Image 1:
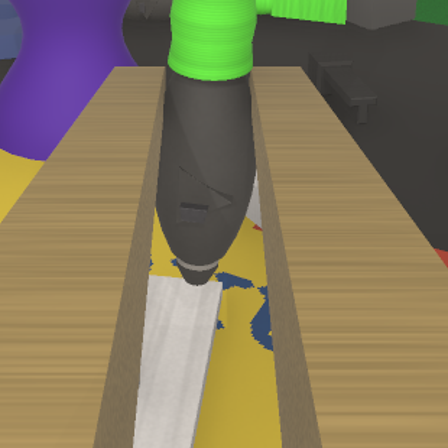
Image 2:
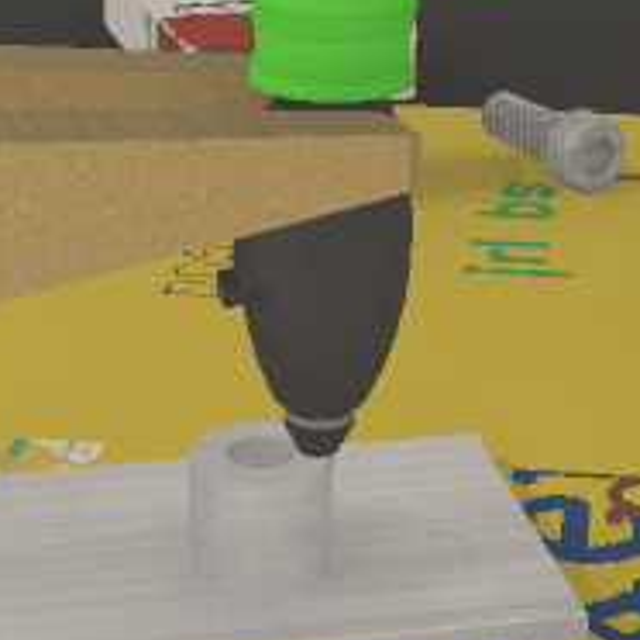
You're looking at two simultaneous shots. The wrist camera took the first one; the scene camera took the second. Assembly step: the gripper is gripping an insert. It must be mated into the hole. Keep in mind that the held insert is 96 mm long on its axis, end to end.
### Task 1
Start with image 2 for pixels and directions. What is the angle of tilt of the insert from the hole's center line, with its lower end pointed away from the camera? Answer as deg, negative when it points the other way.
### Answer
2
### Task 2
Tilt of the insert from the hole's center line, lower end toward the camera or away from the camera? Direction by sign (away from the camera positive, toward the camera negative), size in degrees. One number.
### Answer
2
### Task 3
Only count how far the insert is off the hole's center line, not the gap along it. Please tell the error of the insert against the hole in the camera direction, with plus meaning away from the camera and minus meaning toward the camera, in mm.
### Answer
-15.4 mm
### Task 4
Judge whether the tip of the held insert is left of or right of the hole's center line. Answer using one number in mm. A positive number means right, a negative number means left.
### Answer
5.6
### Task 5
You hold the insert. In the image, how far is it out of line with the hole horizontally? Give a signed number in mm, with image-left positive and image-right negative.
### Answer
-5.6 mm
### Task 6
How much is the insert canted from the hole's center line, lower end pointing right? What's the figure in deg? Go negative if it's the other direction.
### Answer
-2
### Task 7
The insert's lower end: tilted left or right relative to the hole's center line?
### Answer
Left
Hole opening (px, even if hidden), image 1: (93, 320)
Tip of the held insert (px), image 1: (196, 278)
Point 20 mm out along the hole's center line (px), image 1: (90, 210)
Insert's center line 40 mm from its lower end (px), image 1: (212, 37)
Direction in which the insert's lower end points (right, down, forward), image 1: [-0.06, 0.96, 0.28]
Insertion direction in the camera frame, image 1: [-0.02, 0.95, 0.30]
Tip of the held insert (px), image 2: (317, 447)
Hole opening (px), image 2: (260, 452)
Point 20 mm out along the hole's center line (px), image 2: (259, 267)
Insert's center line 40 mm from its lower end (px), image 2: (333, 39)
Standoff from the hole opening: 7.8 mm
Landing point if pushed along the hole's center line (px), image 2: (317, 522)
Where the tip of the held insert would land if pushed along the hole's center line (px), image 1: (195, 319)
